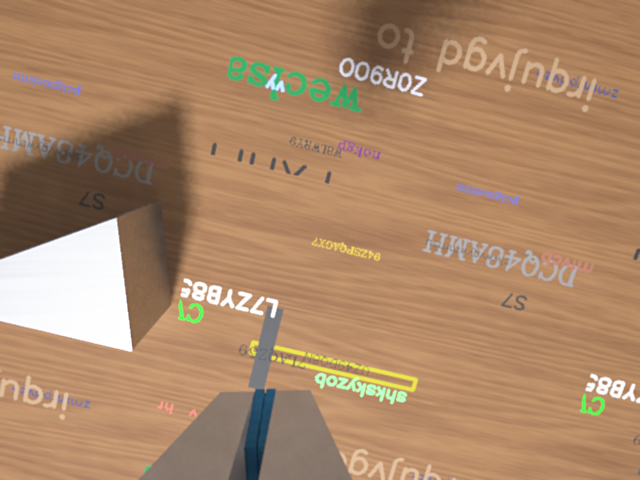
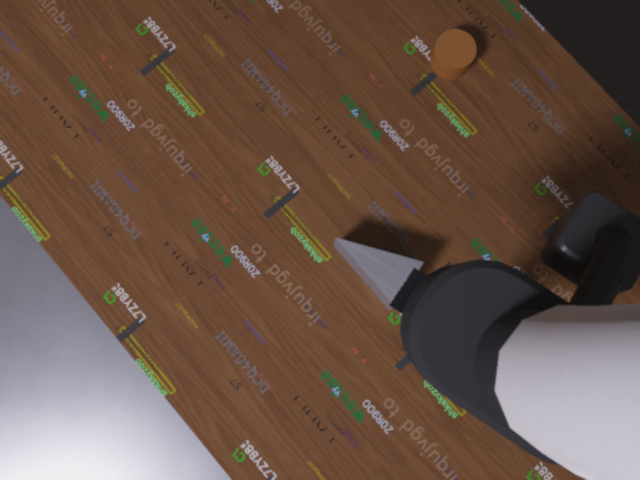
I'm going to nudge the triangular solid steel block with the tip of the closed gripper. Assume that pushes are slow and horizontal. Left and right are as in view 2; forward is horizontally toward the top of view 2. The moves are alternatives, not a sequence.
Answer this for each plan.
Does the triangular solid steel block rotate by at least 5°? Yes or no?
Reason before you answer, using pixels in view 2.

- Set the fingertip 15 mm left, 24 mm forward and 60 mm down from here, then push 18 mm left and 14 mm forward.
Center of mass: (381, 271)
Path: (425, 302) to (399, 282)
The line of the push goes through the center of mass.
That leaves almost no lever to turn it.
Answer: No

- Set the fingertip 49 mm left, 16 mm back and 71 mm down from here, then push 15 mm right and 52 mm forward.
Center of mass: (381, 271)
Path: (377, 360) to (396, 286)
Looking along the push, its line passes 13 mm right of the center of mass.
Pushing on the right turns it counterclockwise.
Answer: Yes

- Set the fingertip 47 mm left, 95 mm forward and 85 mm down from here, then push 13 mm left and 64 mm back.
Center of mass: (381, 271)
Path: (375, 210) to (359, 295)
Looking along the push, its line passes 12 mm right of the center of mass.
Pushing on the right turns it counterclockwise.
Answer: Yes
